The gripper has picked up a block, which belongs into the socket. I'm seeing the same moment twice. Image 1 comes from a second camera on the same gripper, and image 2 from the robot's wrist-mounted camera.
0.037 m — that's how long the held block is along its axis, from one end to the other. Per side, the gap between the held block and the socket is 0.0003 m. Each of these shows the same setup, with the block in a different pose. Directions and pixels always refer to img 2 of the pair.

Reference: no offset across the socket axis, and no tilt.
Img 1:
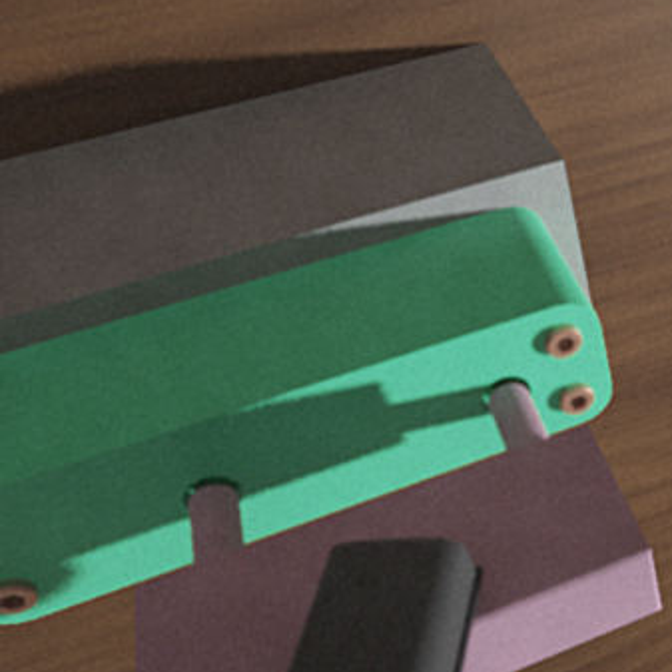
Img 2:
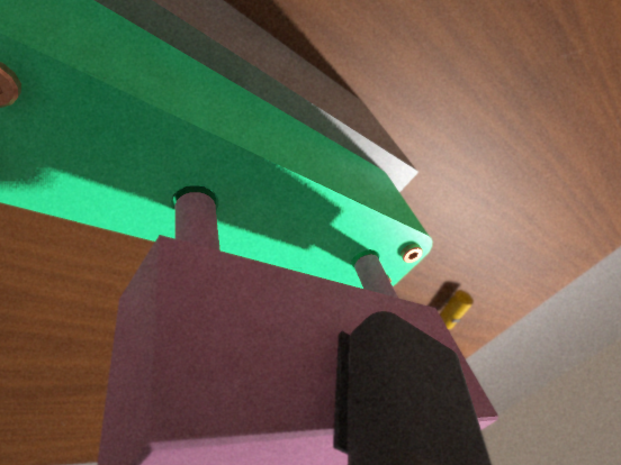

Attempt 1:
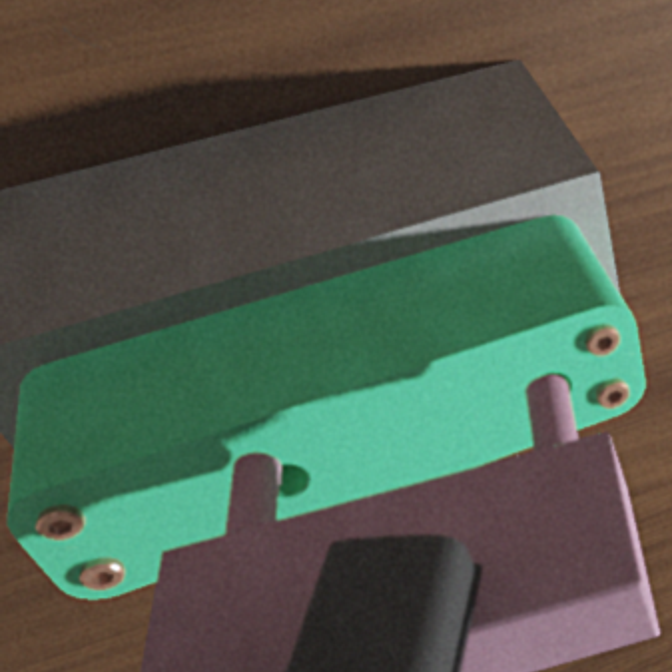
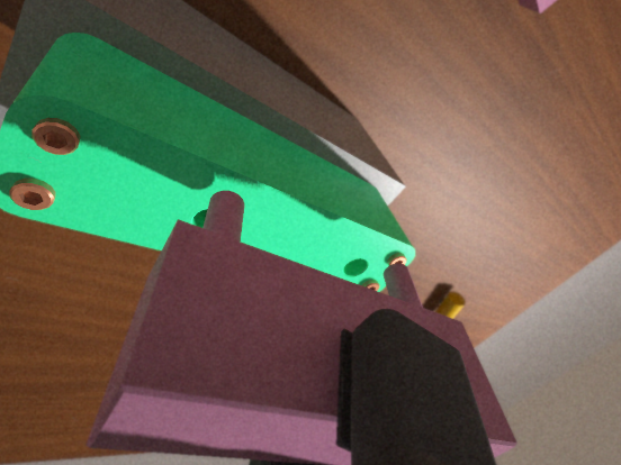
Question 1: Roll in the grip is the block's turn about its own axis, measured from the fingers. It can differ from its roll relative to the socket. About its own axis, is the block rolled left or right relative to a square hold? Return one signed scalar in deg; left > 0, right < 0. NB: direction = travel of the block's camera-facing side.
4
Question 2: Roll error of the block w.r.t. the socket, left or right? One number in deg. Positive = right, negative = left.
-4
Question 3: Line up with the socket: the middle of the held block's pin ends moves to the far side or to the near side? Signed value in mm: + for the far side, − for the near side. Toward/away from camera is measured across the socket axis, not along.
7.0
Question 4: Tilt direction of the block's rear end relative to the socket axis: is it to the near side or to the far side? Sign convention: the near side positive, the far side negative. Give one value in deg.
6
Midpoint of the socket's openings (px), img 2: [294, 248]

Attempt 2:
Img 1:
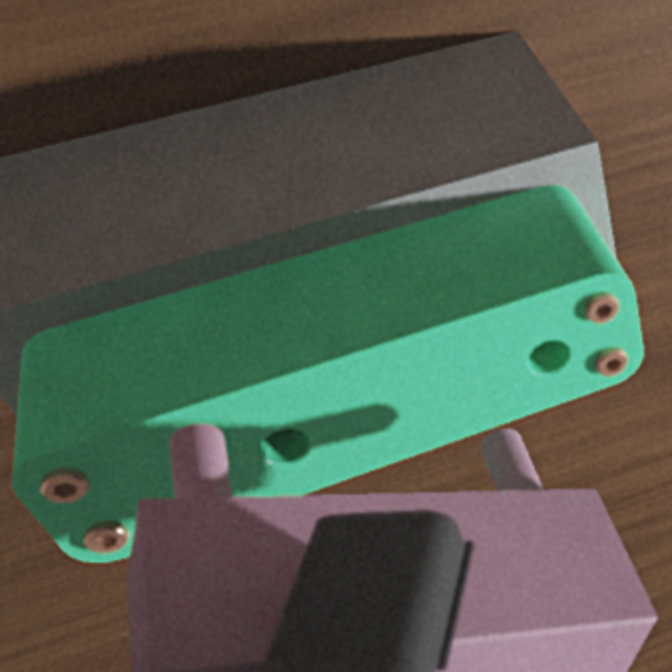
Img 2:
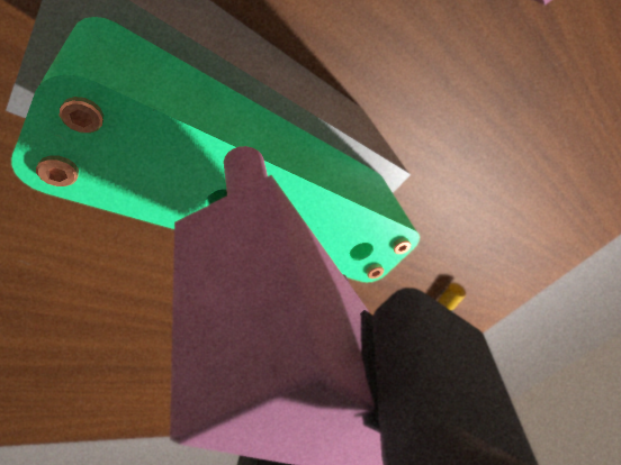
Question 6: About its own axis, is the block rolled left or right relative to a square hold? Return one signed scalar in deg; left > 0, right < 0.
-29
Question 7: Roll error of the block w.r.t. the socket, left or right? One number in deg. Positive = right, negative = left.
29
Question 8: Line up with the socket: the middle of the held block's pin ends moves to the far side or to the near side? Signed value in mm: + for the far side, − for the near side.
10.9
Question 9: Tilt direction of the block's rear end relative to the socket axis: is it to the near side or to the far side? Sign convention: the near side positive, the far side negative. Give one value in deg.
-1
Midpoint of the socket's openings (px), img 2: [302, 231]

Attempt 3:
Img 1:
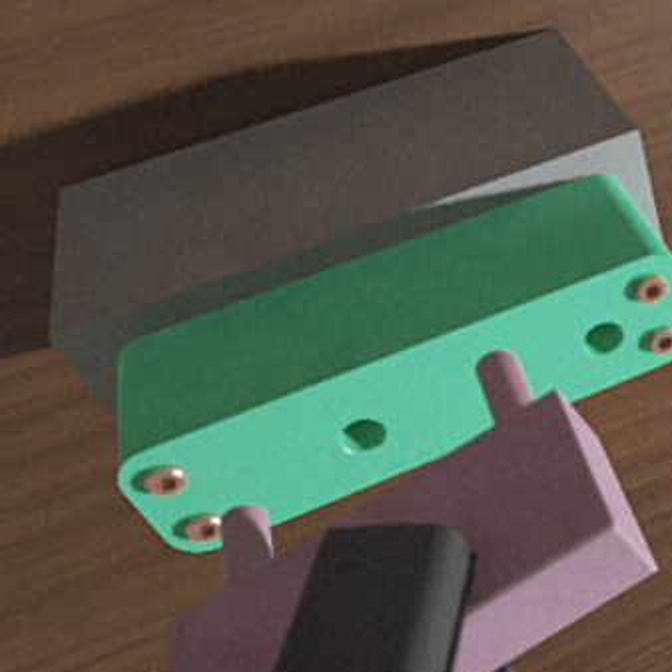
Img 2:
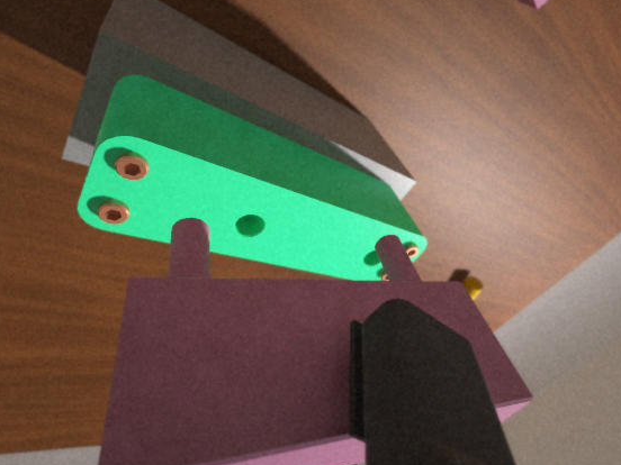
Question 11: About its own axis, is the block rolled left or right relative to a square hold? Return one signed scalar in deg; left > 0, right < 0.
19
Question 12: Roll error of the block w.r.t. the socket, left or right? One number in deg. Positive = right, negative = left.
-14
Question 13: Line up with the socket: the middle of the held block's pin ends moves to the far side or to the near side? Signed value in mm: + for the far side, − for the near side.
19.6
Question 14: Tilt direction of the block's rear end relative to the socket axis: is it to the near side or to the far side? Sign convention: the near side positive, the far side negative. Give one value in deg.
0
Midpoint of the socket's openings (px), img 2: [319, 244]

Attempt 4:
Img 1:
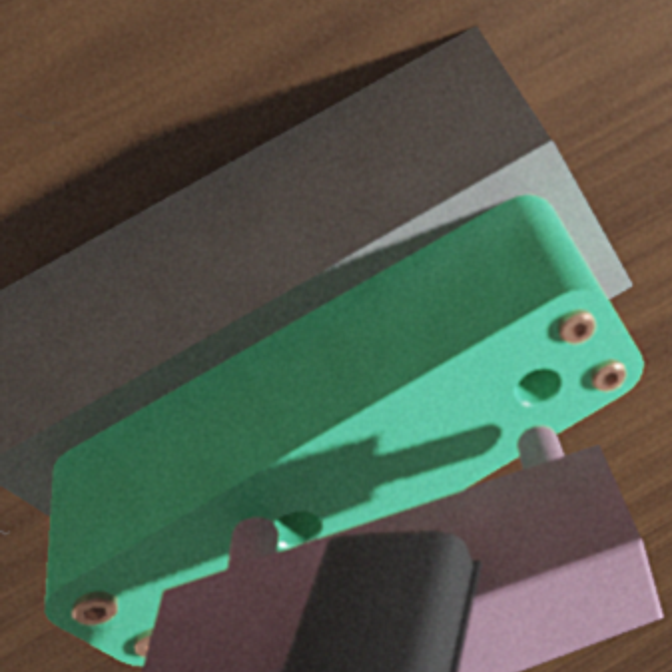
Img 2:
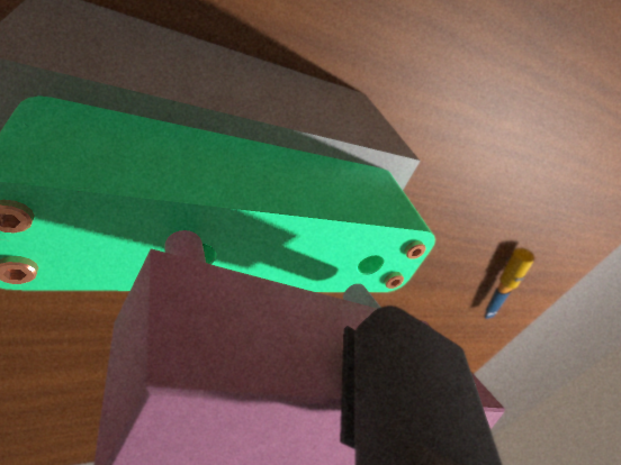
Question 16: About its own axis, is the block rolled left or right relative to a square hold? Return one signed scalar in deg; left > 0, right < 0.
2
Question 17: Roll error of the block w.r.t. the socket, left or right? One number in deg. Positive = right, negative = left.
15
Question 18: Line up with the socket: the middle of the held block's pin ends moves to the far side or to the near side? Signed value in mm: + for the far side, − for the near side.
1.8
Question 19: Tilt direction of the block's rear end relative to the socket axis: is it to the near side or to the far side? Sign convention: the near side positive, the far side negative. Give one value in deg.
14
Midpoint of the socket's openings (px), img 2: [294, 261]

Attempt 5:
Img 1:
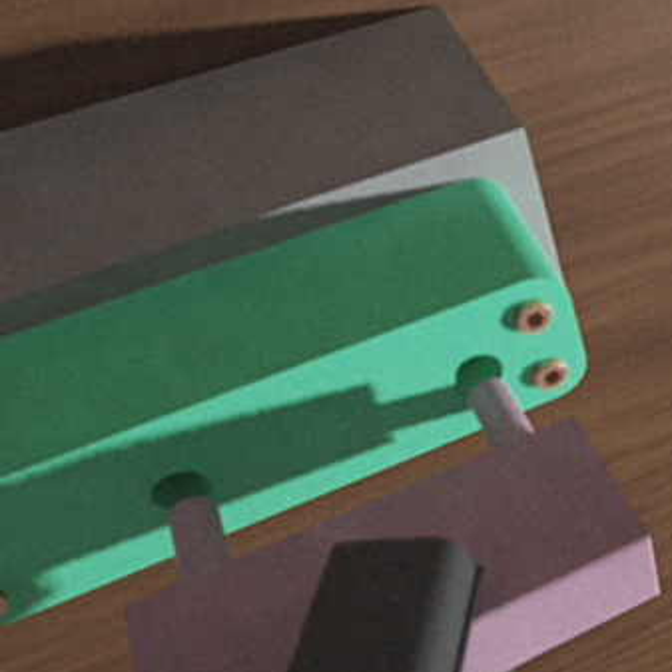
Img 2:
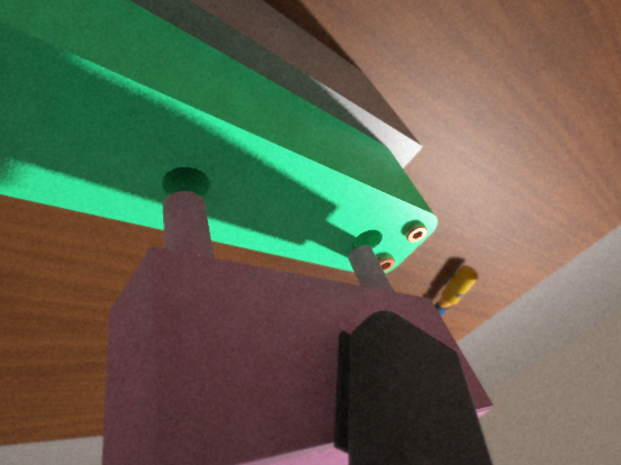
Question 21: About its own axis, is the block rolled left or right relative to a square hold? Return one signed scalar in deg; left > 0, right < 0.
0
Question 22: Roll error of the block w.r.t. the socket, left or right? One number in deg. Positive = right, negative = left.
2
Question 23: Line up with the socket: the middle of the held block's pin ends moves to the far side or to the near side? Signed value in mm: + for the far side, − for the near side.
-2.1
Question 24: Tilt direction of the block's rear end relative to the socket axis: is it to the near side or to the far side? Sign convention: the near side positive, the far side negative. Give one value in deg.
-1
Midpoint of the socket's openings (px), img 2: [294, 218]
